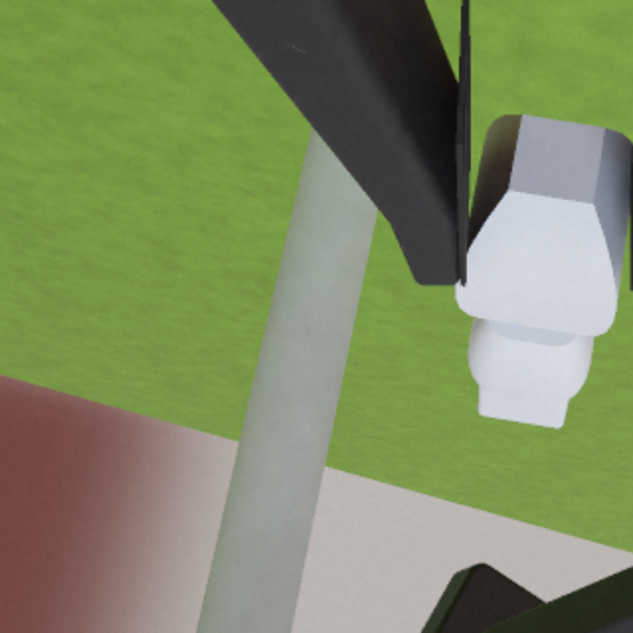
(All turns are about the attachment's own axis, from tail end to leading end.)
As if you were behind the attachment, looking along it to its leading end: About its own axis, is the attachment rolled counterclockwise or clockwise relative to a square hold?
Clockwise
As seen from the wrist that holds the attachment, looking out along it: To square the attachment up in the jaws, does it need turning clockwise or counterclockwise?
Counterclockwise
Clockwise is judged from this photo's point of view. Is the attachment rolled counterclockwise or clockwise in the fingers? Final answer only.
Clockwise
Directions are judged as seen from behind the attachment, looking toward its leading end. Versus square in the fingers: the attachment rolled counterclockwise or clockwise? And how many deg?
Clockwise, 8 degrees
